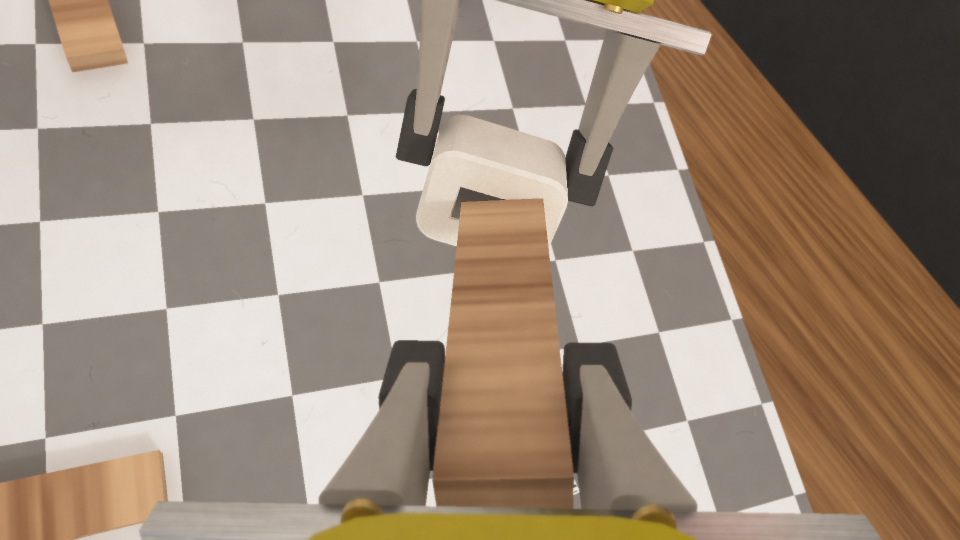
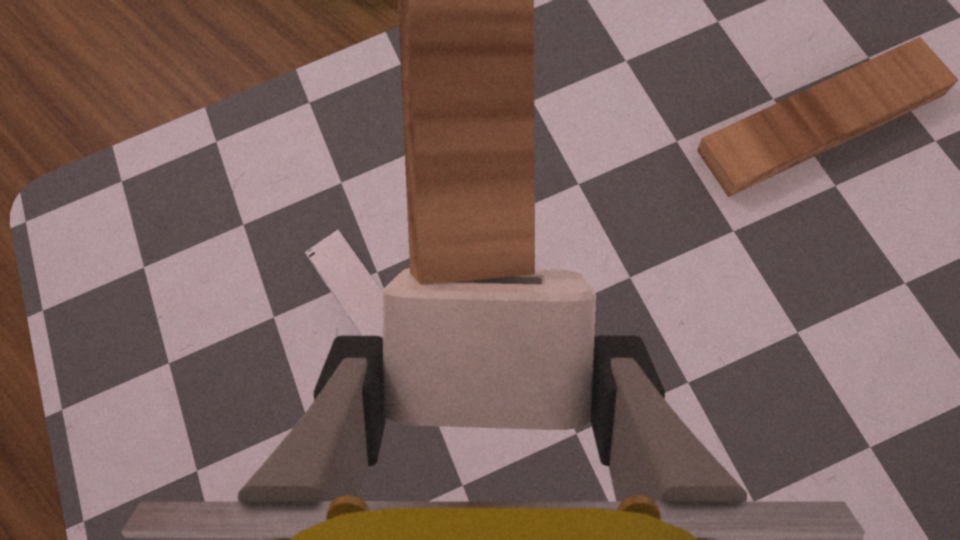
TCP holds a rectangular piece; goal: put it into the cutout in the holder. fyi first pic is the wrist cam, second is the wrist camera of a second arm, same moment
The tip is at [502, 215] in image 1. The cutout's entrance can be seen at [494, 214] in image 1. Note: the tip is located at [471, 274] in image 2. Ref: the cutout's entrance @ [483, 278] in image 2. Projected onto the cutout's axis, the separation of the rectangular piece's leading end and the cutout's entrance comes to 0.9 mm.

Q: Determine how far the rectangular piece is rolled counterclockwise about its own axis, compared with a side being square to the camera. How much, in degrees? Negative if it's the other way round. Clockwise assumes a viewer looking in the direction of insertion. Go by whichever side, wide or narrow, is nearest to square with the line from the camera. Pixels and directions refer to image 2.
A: 16.3
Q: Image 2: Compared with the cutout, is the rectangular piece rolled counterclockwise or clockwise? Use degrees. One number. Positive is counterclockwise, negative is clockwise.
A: 20.2
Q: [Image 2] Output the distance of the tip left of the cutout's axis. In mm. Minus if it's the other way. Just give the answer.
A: 2.2
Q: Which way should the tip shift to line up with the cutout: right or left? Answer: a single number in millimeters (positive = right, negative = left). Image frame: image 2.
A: 2.2
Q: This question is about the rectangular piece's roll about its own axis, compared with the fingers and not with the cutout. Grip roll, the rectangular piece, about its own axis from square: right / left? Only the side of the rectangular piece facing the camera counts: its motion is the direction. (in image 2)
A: Right
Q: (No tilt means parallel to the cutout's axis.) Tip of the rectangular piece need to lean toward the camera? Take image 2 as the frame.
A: Yes
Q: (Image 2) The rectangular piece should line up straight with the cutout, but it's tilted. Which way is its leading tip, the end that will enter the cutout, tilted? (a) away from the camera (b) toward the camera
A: a
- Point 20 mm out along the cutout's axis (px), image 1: [490, 255]
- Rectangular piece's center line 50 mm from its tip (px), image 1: [503, 329]
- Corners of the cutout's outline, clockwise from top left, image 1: [460, 187], [539, 210], [527, 239], [450, 217]
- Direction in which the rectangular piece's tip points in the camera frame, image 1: [0.03, -0.55, 0.83]
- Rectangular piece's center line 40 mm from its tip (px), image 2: [466, 57]
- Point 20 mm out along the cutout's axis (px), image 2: [484, 174]
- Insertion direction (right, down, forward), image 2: [-0.01, 0.99, 0.16]
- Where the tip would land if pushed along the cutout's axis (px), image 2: [471, 278]
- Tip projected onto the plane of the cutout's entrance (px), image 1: [503, 214]
